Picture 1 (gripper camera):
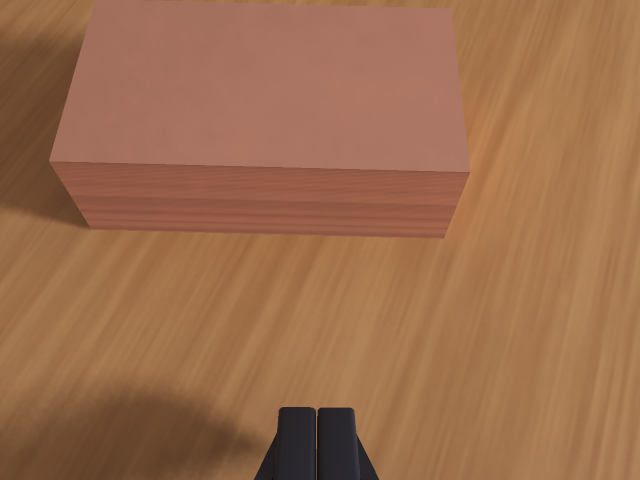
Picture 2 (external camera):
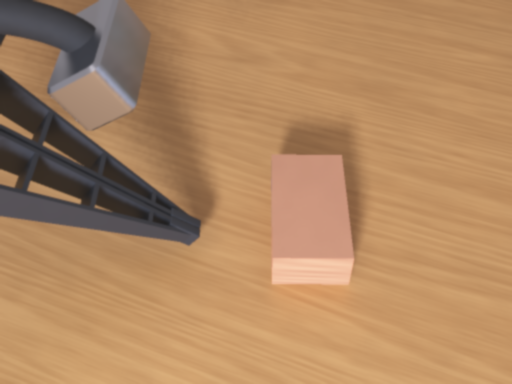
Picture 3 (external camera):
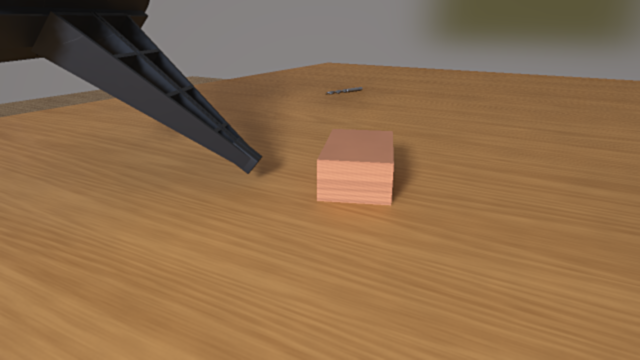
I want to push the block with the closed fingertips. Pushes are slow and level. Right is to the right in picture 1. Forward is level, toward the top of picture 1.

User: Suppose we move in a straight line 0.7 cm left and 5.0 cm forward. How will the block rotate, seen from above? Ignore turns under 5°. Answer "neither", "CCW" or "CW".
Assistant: neither

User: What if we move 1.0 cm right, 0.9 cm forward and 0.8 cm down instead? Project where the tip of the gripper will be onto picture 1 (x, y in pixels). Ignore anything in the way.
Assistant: [371, 388]
